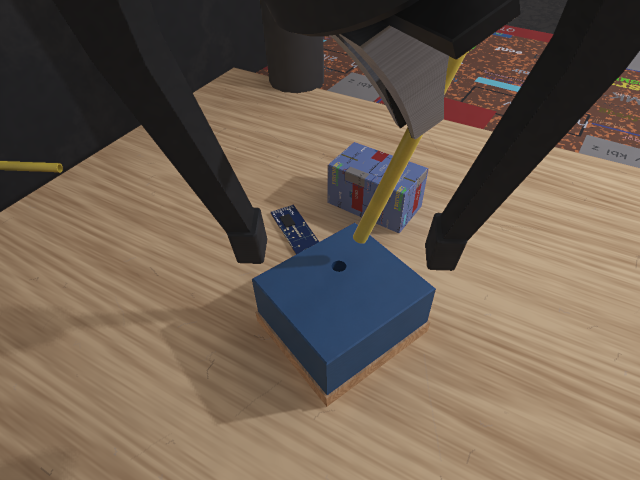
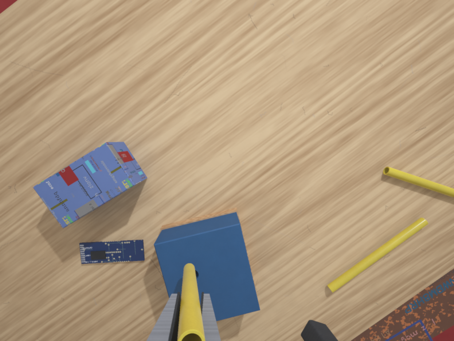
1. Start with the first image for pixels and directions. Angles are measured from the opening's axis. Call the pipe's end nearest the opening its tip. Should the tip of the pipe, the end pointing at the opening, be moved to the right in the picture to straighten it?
Yes

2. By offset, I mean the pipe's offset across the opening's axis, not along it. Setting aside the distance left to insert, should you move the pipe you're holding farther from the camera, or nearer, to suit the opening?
Nearer

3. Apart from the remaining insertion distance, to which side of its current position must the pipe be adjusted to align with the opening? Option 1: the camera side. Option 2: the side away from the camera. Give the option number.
1

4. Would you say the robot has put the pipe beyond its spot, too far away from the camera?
Yes

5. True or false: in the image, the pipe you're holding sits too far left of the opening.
False

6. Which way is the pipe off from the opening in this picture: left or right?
right

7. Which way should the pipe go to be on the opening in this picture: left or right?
left

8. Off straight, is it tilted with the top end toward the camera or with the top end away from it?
Top away

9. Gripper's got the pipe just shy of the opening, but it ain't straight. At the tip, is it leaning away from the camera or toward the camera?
Toward
